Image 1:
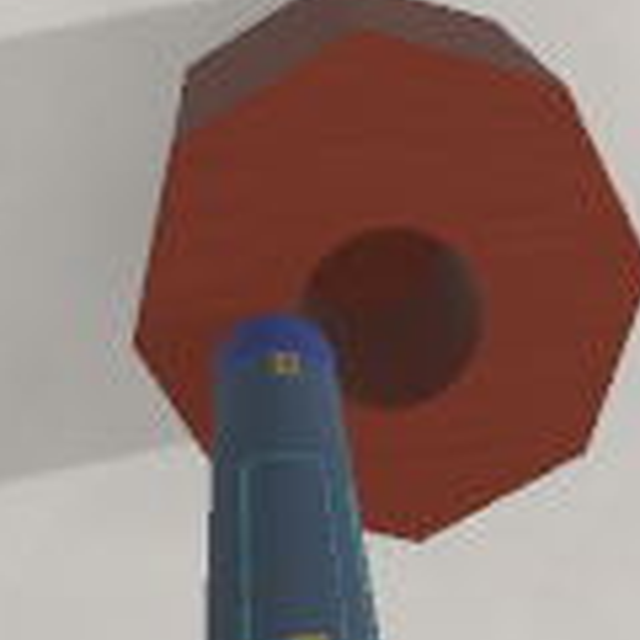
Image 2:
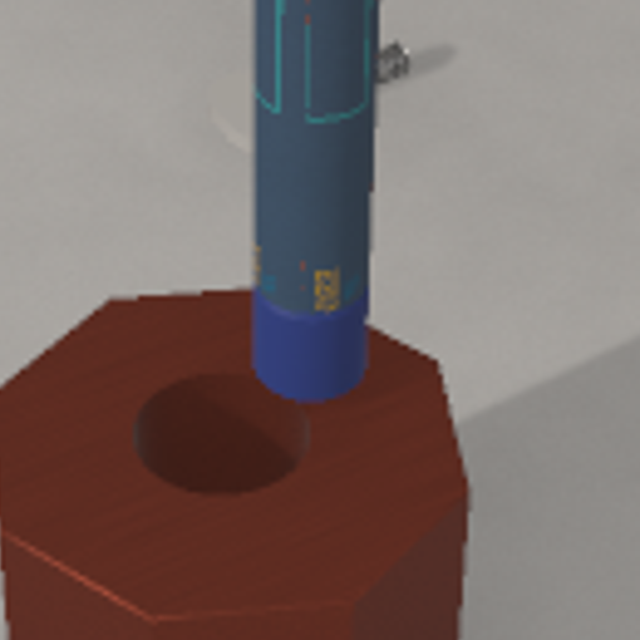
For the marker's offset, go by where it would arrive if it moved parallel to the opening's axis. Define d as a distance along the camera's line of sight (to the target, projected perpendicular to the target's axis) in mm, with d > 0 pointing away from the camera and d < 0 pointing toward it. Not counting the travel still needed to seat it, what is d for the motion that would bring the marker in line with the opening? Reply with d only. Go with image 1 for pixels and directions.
-2.0
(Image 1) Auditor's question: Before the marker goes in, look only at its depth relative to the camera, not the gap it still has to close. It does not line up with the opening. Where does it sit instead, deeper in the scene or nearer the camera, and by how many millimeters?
Deeper in the scene, 2.0 mm
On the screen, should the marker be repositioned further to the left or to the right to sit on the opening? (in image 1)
It should be repositioned further to the right.
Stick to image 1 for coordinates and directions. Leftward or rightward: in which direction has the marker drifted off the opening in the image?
Leftward
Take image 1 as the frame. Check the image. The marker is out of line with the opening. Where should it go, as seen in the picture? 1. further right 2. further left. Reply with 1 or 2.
1
